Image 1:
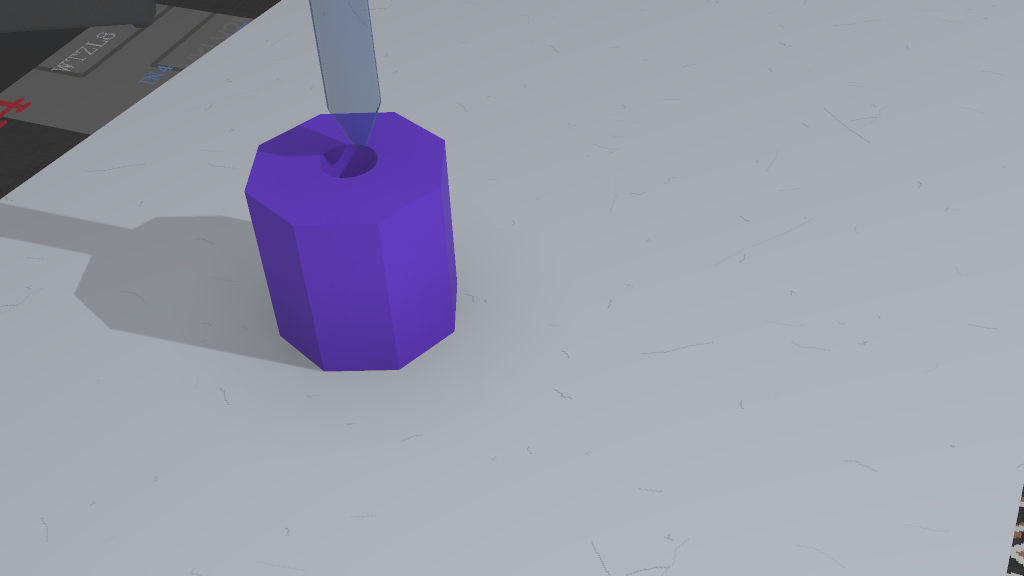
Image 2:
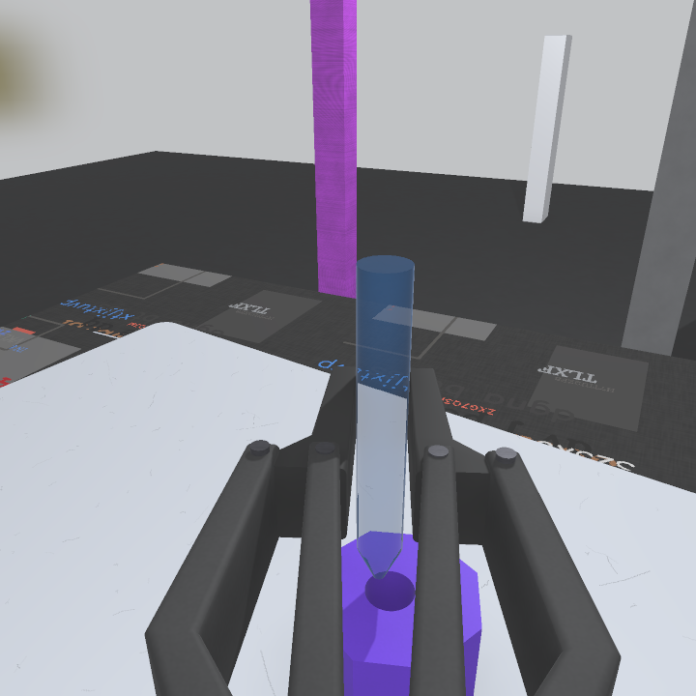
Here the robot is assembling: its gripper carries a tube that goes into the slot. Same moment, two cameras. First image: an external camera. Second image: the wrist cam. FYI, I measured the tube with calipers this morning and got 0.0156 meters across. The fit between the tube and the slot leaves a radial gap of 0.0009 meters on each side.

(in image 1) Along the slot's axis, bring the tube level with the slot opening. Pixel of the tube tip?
[361, 152]

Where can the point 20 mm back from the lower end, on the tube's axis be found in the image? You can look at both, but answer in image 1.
[351, 84]

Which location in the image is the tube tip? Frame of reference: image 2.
[378, 575]

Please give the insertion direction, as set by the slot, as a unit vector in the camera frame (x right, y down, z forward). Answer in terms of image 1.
[0.03, 0.75, 0.67]

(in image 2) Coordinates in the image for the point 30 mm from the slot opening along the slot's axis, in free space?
[392, 523]

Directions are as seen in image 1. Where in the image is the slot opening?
[348, 160]

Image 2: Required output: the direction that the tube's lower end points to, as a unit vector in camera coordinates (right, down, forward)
[0.01, 0.90, 0.44]

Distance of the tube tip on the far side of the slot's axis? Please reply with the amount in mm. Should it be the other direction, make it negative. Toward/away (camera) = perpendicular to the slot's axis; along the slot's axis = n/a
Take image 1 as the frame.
3.4

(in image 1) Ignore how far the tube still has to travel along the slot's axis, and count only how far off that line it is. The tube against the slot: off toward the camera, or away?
away

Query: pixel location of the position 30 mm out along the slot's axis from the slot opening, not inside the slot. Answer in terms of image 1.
[333, 71]

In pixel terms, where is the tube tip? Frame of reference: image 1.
[360, 143]

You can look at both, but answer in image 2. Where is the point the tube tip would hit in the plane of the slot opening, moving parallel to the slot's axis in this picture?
[378, 581]

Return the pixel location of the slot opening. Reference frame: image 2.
[389, 590]

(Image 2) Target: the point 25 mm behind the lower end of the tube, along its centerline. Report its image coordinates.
[380, 519]
